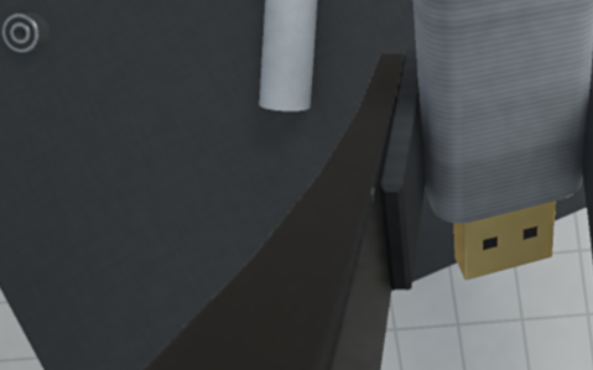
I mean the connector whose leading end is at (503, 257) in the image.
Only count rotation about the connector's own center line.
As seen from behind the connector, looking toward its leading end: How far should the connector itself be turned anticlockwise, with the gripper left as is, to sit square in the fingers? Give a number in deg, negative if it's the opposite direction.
-20
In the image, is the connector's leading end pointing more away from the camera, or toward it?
away
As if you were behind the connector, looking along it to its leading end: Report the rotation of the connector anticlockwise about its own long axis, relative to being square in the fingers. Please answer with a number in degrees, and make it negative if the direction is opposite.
20
